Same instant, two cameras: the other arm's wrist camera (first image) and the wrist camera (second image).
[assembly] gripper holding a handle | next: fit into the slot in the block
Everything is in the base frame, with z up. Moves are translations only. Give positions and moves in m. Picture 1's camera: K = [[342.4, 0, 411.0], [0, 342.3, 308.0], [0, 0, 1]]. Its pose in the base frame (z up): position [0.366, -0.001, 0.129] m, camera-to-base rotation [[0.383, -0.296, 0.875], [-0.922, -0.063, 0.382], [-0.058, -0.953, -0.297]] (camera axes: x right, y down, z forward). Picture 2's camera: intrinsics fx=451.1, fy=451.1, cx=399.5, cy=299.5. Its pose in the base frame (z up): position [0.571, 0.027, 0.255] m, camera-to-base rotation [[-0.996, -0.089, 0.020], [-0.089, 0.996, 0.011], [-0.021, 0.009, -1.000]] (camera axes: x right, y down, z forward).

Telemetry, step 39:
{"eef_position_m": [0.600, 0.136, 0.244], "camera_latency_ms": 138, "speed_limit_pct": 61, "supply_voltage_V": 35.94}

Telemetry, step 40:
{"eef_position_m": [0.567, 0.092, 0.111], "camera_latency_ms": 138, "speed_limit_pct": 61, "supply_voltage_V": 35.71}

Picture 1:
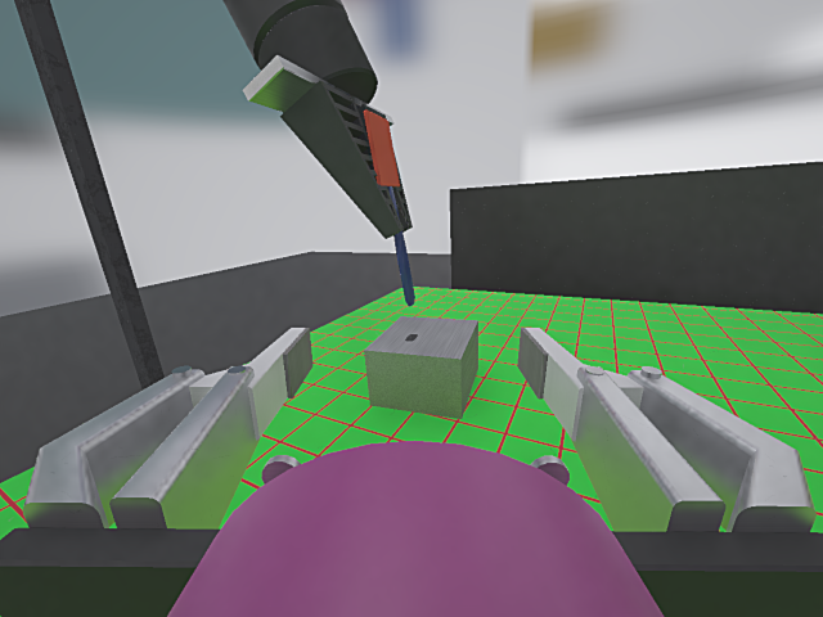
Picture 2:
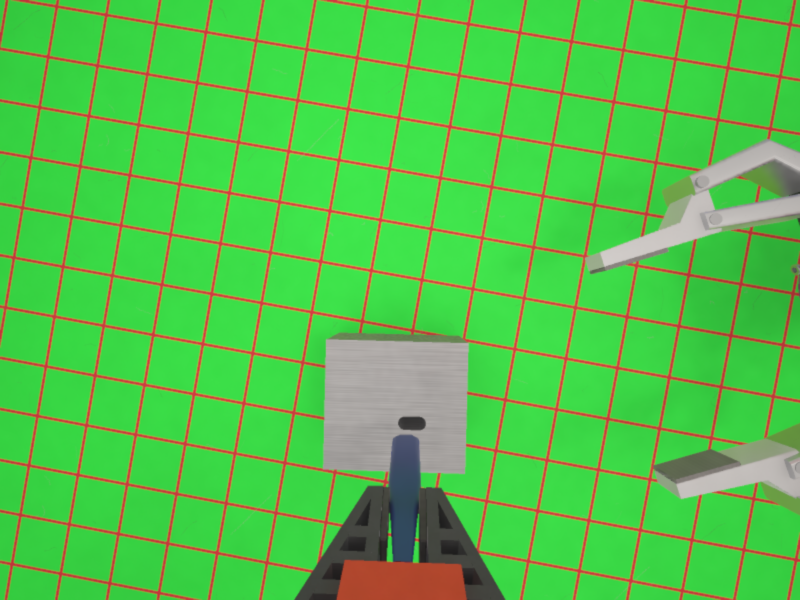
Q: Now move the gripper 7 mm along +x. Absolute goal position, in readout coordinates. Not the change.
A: [0.574, 0.092, 0.111]

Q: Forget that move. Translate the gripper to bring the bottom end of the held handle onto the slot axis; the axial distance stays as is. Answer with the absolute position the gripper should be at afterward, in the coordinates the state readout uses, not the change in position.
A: [0.564, 0.092, 0.111]
